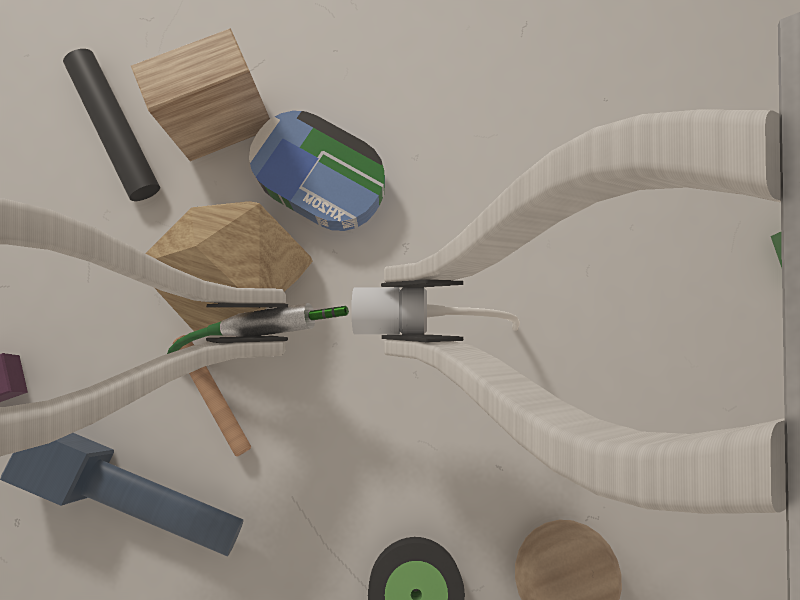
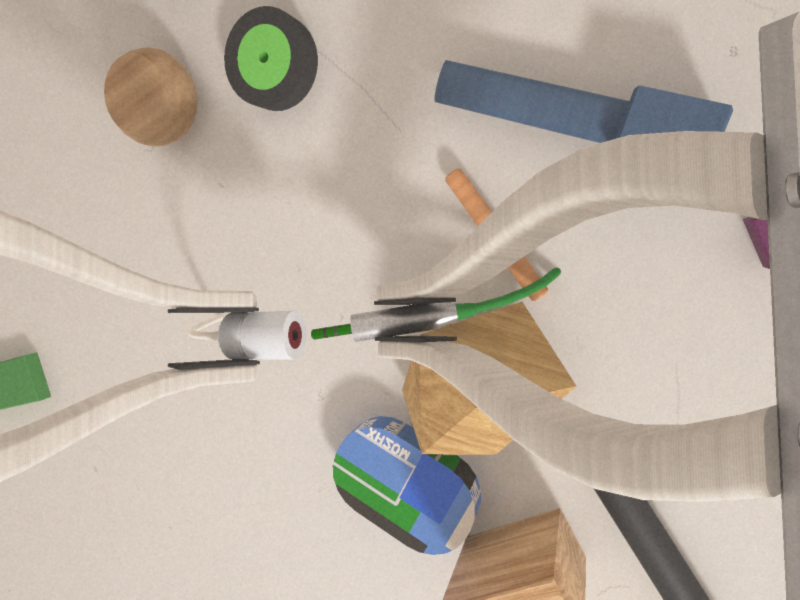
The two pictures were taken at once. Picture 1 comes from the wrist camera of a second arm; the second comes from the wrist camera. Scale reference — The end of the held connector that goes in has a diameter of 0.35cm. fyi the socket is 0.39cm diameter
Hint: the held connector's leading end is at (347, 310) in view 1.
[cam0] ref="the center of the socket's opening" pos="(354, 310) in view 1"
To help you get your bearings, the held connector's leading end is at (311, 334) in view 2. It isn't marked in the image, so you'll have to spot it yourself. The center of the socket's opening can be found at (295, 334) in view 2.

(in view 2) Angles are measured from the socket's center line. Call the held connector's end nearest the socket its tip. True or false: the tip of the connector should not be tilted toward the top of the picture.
False
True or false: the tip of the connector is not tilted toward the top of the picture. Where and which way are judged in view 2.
True
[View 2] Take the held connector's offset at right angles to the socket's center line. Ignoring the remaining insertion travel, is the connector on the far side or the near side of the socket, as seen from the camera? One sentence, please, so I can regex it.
It is on the far side.
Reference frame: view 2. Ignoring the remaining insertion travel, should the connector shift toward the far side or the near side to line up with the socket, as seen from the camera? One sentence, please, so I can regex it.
It should shift toward the near side.
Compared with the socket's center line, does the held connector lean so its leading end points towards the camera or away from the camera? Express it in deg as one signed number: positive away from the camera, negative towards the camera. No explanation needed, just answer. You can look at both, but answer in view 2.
-12
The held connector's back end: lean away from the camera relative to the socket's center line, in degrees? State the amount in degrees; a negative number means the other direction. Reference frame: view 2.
12
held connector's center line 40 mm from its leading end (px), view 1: (243, 325)
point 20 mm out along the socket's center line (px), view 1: (294, 311)
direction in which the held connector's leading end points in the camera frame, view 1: [0.96, -0.14, -0.24]
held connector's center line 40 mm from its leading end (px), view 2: (432, 315)
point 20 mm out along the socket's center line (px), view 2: (353, 334)
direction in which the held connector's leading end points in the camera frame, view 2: [-0.98, 0.16, 0.09]
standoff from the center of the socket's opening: 3.0 mm
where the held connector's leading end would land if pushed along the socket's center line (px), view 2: (303, 334)
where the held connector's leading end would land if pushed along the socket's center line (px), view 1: (356, 310)
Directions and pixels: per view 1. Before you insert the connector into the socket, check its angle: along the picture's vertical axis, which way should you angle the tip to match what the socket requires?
Down
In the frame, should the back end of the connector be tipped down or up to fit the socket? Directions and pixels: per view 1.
up
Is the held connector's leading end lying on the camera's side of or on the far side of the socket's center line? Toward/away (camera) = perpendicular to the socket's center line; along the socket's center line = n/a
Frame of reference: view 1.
far side
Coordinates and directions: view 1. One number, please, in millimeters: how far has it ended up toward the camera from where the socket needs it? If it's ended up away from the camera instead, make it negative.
-5.7 mm
